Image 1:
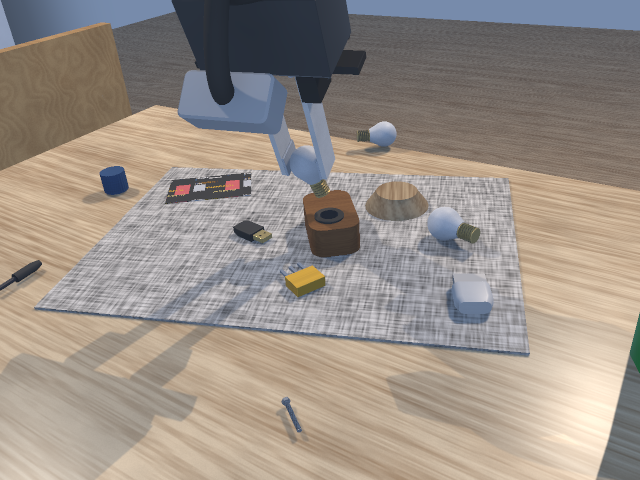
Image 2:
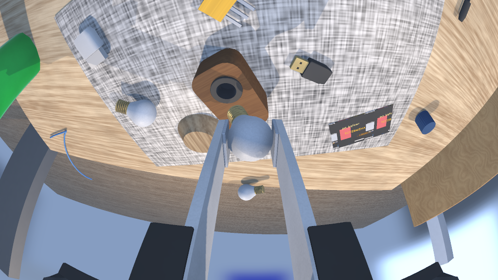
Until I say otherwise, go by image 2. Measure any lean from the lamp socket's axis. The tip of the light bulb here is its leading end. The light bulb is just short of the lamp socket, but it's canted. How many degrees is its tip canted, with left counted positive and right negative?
+18.5°
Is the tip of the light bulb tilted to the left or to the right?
The tip is tilted to the left.
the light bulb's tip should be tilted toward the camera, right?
yes
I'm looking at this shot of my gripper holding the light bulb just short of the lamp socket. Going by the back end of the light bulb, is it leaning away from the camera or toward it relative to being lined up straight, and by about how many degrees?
Toward the camera, 12.0°
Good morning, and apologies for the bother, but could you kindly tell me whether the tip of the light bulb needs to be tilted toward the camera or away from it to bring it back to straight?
Toward
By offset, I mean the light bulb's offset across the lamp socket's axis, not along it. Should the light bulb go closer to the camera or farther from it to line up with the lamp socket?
Closer
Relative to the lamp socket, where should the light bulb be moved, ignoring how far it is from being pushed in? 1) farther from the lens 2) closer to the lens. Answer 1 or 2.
2
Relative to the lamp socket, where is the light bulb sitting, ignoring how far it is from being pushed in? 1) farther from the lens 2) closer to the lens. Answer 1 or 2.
1
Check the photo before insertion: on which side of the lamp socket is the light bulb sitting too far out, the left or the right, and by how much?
The right, 9.0 mm
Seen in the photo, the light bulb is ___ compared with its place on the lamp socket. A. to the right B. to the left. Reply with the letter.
A
